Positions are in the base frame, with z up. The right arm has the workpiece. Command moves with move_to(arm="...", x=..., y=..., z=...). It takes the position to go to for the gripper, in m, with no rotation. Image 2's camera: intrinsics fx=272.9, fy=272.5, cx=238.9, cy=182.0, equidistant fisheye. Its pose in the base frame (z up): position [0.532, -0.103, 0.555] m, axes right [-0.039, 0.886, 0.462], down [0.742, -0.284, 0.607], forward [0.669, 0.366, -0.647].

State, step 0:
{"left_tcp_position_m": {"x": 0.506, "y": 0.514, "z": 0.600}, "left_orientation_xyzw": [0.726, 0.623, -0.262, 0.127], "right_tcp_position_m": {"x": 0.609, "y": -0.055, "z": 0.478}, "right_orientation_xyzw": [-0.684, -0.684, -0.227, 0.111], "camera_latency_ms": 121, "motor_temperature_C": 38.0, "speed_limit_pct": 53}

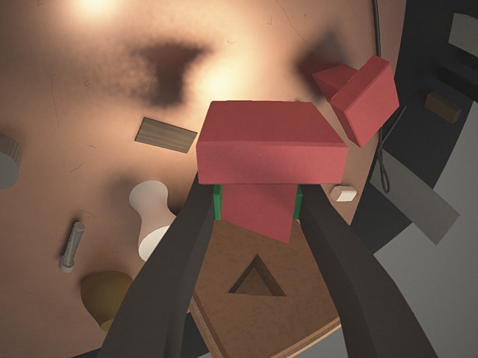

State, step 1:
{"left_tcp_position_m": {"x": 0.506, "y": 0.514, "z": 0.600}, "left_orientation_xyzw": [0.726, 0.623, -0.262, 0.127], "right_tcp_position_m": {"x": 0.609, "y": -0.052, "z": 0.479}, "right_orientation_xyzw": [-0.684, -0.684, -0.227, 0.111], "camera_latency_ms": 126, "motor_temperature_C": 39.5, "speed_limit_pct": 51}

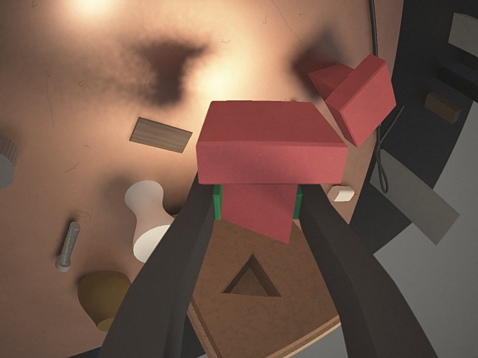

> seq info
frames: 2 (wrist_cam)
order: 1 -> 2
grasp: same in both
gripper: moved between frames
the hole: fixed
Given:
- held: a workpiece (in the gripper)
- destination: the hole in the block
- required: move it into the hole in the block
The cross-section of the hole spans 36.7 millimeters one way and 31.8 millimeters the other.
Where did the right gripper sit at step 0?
{"x": 0.609, "y": -0.055, "z": 0.478}

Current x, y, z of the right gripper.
{"x": 0.609, "y": -0.052, "z": 0.479}
